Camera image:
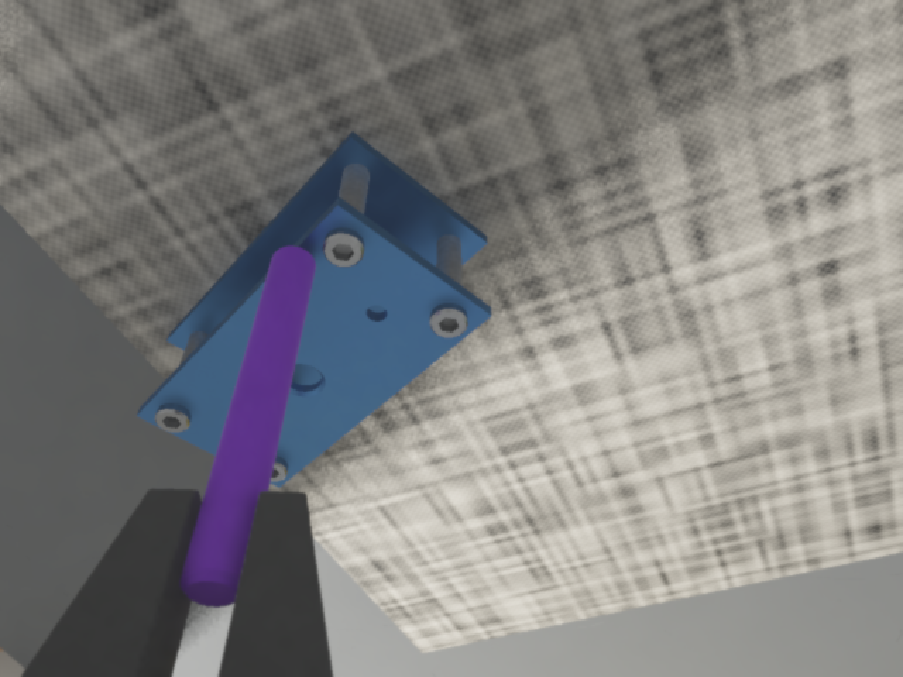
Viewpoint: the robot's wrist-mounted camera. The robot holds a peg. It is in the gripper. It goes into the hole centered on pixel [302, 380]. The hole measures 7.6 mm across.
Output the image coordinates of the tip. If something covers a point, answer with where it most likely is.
(294, 261)

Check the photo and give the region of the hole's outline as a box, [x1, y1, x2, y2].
[282, 366, 321, 394]

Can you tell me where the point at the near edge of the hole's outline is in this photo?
(305, 367)

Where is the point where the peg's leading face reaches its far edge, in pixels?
(292, 273)

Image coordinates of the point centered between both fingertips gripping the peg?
(234, 510)

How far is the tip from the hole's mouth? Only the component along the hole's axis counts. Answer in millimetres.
2 mm

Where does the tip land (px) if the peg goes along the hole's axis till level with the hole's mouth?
(296, 254)

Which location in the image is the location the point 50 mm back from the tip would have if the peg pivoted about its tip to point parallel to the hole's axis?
(233, 506)

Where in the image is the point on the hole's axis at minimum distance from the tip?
(300, 387)

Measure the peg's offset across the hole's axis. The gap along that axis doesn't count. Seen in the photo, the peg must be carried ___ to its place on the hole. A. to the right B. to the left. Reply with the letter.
A

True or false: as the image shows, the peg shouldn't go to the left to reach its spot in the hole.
True

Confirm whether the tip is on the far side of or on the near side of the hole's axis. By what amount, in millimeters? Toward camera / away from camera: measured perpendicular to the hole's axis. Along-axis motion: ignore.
near side, 29 mm

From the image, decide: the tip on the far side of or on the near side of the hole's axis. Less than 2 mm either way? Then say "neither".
near side
